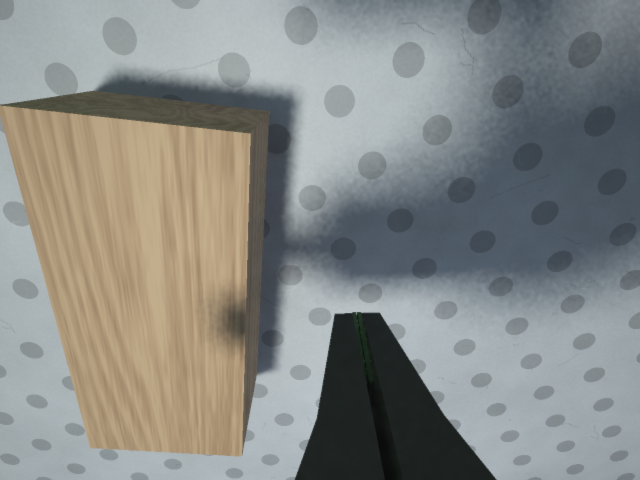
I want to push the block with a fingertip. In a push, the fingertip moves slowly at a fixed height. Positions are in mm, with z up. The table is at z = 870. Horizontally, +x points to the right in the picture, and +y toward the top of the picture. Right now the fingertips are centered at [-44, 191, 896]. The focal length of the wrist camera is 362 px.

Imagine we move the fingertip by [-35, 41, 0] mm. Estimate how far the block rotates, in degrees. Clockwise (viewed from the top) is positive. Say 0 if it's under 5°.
-15

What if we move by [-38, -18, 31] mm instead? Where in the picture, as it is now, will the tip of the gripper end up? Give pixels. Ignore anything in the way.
[202, 472]

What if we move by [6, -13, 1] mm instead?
[375, 358]

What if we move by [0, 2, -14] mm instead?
[352, 289]
